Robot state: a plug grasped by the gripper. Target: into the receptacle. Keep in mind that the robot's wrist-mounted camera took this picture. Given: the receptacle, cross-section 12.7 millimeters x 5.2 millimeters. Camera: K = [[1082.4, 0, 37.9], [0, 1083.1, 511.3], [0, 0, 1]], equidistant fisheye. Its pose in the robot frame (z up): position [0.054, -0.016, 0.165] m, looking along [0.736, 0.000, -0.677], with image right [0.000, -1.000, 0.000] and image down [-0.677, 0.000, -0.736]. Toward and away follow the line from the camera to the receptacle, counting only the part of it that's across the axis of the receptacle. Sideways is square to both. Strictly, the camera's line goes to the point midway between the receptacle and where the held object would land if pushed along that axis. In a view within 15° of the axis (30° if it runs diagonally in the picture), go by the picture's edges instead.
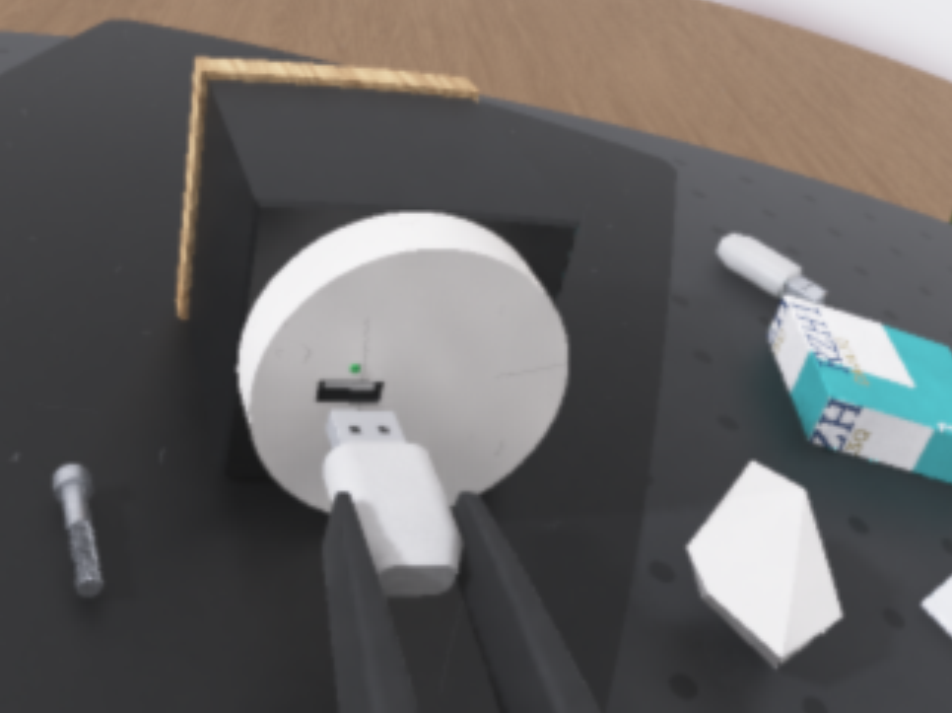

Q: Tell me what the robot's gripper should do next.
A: It's lined up and straight, so slide it straight in.
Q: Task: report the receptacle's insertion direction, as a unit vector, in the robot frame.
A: [1.00, 0.00, 0.00]
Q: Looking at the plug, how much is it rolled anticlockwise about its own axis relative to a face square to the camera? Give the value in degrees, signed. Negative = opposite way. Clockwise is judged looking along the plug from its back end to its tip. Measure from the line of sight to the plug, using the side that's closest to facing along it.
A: -27
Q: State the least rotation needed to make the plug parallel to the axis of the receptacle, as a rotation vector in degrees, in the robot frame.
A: [0, 0, 0]
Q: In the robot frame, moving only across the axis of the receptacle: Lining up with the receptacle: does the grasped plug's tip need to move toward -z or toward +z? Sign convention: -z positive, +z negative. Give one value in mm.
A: -0.1
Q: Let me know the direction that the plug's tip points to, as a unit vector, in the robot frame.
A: [1.00, 0.00, 0.00]
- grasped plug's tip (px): (359, 419)
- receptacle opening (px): (349, 391)
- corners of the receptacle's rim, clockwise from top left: (318, 379), (384, 381), (379, 403), (314, 402)
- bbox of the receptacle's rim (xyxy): [314, 379, 384, 403]
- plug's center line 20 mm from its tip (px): (386, 494)
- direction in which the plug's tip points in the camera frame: [0.00, -0.68, 0.74]
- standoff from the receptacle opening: 8.2 mm
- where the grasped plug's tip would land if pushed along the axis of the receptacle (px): (349, 392)
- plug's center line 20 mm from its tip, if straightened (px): (386, 494)
